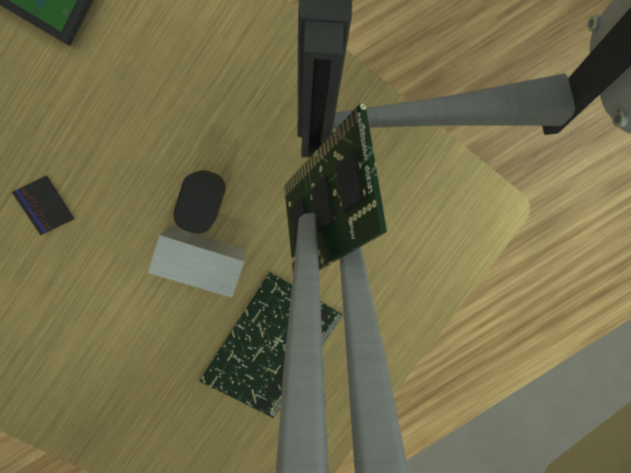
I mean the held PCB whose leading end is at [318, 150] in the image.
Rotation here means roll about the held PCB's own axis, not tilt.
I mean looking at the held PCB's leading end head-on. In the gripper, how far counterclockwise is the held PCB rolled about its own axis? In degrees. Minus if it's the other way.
+29
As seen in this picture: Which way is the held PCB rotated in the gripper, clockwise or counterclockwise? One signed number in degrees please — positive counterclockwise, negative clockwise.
-29
